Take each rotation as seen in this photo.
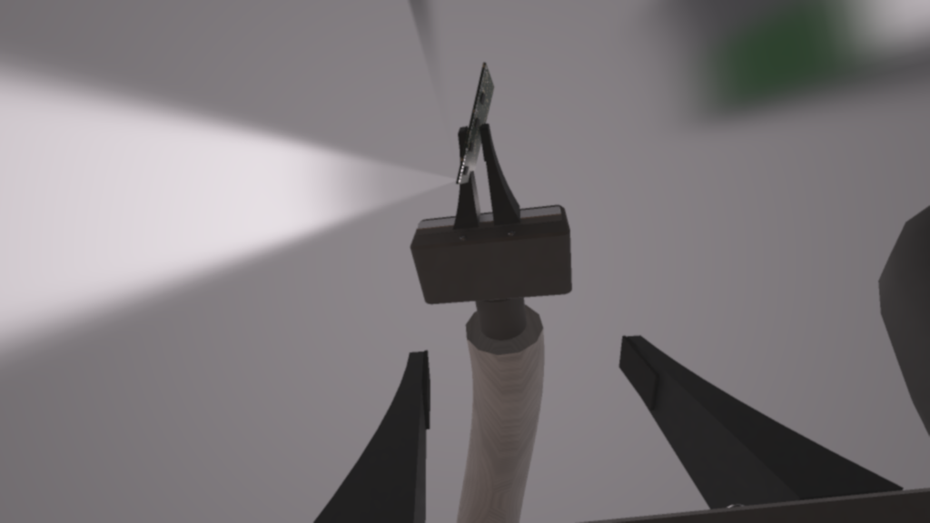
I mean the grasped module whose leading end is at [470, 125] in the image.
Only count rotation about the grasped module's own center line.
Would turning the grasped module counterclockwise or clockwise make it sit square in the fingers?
Counterclockwise
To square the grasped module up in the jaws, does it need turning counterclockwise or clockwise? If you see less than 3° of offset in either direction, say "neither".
Counterclockwise
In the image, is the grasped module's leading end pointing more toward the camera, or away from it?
Toward
